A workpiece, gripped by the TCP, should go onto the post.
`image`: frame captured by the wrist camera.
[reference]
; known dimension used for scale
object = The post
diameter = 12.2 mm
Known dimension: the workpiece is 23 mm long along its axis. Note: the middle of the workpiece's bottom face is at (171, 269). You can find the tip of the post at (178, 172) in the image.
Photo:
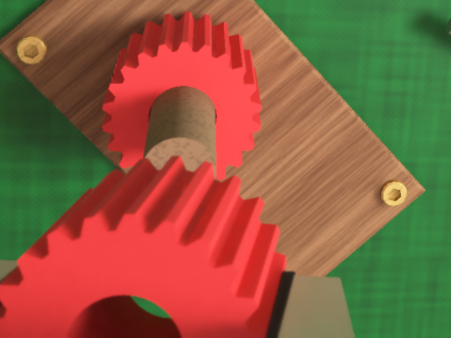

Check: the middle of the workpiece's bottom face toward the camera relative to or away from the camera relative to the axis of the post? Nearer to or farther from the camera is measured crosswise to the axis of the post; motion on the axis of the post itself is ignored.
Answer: toward
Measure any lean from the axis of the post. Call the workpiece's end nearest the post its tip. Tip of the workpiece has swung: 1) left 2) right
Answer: 2
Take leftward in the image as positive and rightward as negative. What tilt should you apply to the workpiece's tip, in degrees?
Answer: 11°
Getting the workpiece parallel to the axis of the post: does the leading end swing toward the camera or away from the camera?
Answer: toward
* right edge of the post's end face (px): (216, 173)
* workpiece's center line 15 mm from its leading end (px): (142, 321)
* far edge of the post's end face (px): (176, 206)
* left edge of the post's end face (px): (141, 171)
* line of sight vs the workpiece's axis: 24°
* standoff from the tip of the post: 34.4 mm
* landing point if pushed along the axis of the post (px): (179, 161)
